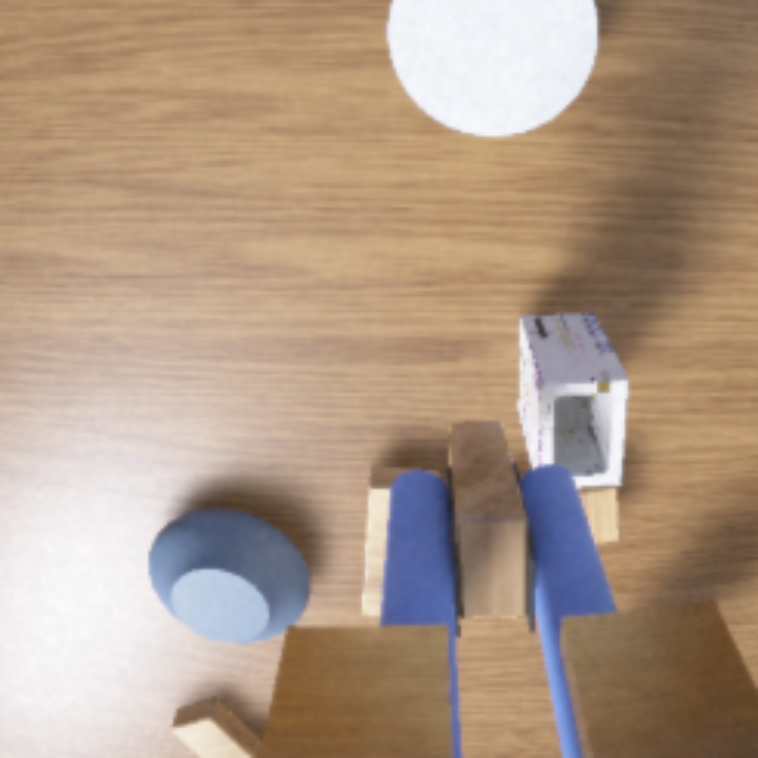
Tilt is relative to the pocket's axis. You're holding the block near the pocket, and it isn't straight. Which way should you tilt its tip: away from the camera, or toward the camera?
toward
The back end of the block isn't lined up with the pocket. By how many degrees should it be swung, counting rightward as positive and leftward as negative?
-2.0°
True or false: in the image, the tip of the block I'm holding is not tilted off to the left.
False
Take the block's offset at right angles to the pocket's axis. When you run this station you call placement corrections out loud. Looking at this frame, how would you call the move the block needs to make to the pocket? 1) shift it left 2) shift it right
2
